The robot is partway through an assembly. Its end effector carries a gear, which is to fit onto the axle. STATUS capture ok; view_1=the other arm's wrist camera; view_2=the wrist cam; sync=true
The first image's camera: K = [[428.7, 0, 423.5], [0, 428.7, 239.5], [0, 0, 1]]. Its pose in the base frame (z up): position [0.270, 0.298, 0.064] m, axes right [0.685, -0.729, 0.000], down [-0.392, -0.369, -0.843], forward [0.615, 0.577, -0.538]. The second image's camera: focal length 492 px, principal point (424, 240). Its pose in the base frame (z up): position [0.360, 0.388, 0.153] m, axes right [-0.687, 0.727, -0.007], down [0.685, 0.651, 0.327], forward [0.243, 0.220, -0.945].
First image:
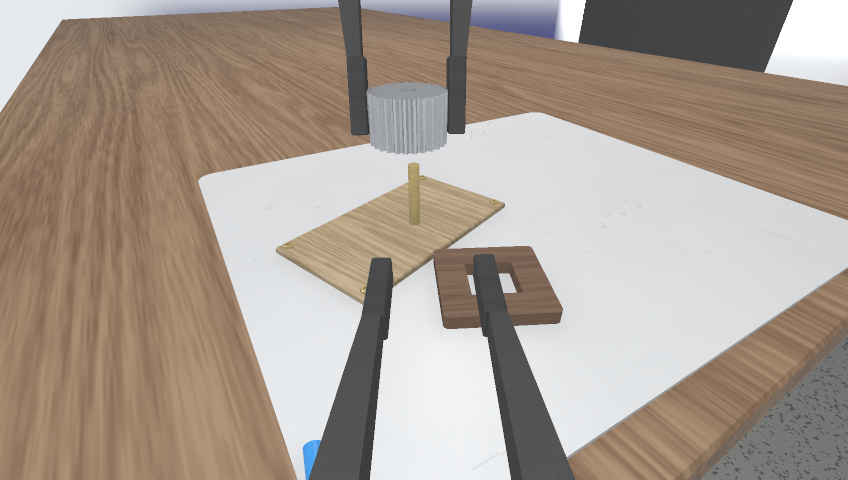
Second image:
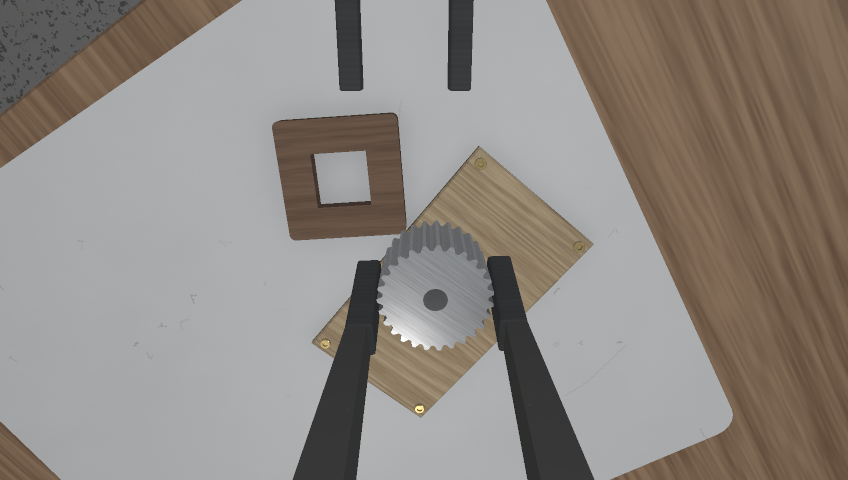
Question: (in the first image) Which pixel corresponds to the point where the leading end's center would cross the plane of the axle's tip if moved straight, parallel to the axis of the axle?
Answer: (409, 198)
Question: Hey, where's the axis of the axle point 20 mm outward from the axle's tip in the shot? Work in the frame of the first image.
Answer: (413, 131)
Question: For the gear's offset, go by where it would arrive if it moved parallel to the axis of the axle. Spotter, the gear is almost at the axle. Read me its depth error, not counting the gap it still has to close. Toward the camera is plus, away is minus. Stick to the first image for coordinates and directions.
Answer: +44 mm
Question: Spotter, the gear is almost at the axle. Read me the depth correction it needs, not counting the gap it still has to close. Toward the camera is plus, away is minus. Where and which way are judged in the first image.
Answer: -44 mm
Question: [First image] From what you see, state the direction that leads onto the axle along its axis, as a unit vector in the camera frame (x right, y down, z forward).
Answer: [0.00, 0.84, 0.54]
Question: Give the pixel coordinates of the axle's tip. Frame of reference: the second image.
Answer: (429, 335)
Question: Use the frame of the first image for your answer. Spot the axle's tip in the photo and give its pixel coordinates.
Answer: (413, 164)
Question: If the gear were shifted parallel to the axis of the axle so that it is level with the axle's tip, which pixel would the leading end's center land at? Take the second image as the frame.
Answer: (433, 241)
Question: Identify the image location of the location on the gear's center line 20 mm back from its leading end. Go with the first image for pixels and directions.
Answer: (407, 97)
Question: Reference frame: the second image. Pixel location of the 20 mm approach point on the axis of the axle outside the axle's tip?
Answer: (429, 361)
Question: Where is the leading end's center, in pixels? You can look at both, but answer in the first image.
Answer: (408, 141)
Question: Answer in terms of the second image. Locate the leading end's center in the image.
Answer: (434, 269)
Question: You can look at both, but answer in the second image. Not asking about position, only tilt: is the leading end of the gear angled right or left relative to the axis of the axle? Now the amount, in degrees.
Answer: 0°
